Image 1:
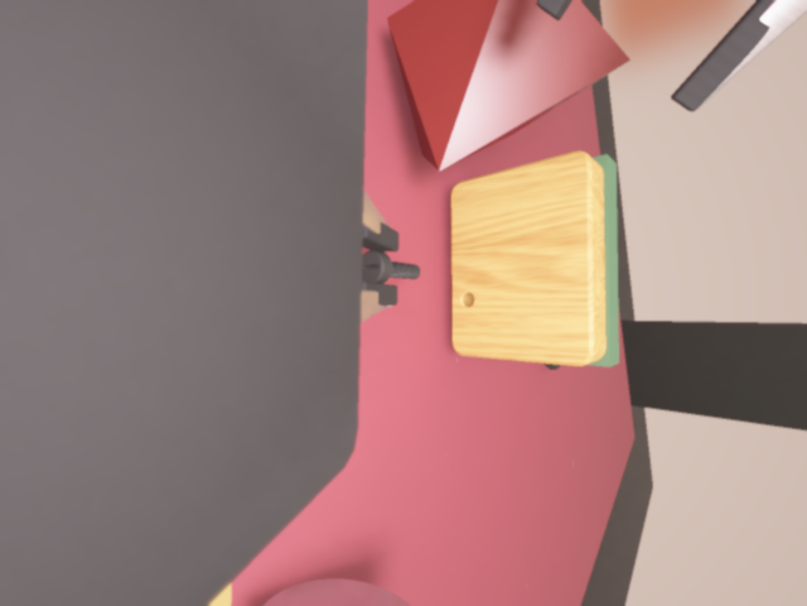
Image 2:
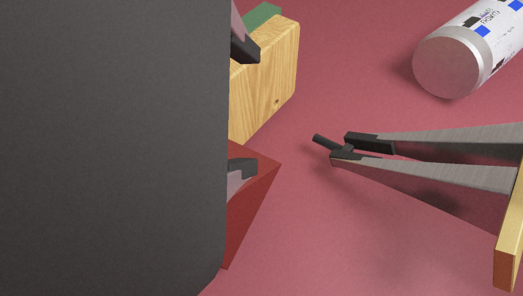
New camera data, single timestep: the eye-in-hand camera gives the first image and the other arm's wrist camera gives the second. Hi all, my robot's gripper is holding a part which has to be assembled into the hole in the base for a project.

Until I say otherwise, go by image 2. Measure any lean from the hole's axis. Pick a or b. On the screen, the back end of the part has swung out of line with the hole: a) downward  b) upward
b
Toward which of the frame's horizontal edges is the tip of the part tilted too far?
Toward the bottom edge
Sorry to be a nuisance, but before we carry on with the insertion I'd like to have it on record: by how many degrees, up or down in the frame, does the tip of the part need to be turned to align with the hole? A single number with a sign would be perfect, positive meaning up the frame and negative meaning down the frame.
+3°
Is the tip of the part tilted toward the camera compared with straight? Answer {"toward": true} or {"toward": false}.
{"toward": false}
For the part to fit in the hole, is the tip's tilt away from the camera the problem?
Yes
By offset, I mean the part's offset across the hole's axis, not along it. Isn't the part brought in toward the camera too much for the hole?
Yes
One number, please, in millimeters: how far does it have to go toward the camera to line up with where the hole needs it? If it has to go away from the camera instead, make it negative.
-7 mm
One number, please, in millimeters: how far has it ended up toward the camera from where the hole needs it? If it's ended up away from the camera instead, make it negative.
+7 mm
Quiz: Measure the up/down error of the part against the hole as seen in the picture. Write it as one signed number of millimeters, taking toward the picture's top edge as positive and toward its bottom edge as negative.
-8 mm
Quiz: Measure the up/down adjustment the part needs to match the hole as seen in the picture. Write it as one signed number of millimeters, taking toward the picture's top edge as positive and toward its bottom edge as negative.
+8 mm
